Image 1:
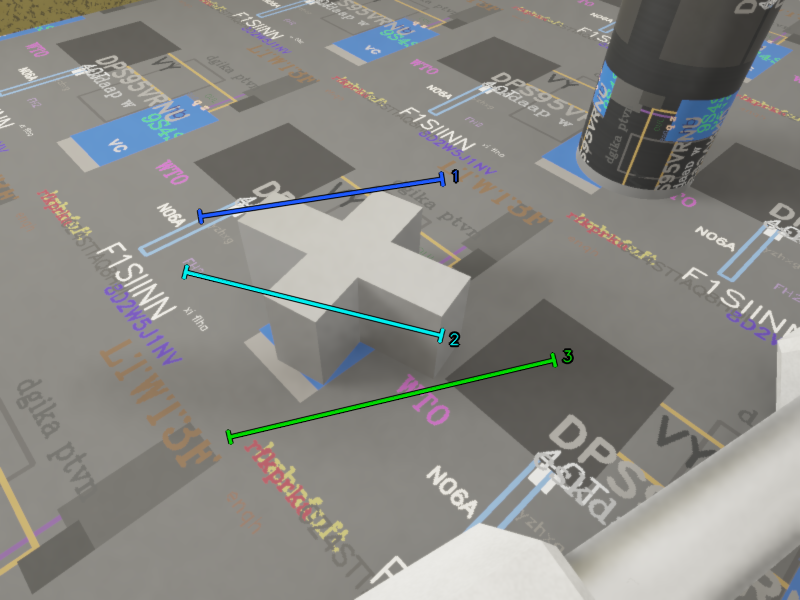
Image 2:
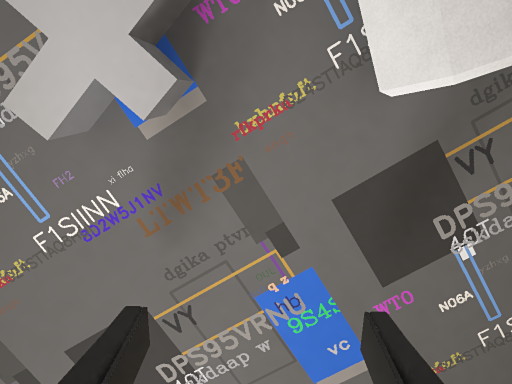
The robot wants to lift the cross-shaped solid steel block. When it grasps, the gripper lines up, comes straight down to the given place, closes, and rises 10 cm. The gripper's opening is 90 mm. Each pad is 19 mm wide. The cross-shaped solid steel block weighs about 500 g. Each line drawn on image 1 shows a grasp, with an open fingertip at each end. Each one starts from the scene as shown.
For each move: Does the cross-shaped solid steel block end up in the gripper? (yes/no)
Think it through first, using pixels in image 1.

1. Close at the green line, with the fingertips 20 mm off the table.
Open fingertips: [229, 437] and [553, 360]
Way in: clear.
Between the pads: nothing. They close 6 mm to the side of it.
Answer: no

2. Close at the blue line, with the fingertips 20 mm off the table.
Open fingertips: [200, 216] and [442, 179]
Way in: clear.
The fingers overlap it by 11 mm from their tips.
They only catch its edge, so the first finger pushes it aside.
Answer: no
